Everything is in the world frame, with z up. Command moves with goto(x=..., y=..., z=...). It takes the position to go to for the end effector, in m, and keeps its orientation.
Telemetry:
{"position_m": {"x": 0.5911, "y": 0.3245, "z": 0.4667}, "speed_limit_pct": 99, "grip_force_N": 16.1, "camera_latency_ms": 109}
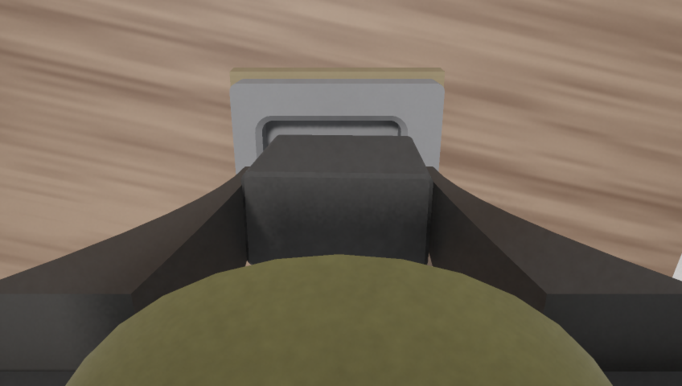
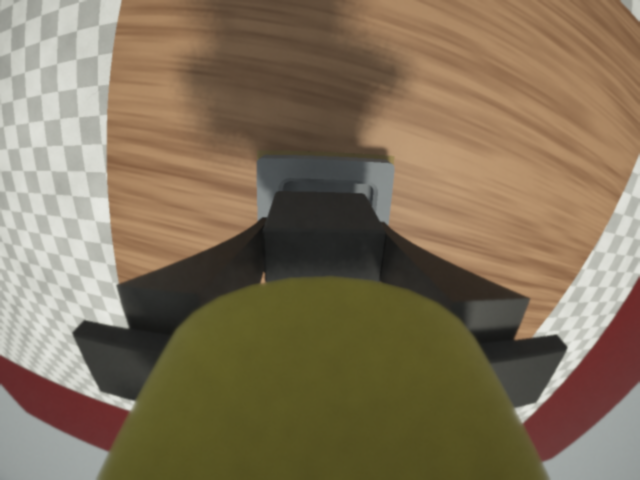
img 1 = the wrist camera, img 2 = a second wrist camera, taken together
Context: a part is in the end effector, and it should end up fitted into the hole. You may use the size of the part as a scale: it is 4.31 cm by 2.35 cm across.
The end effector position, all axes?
{"x": 0.5911, "y": 0.3245, "z": 0.4667}
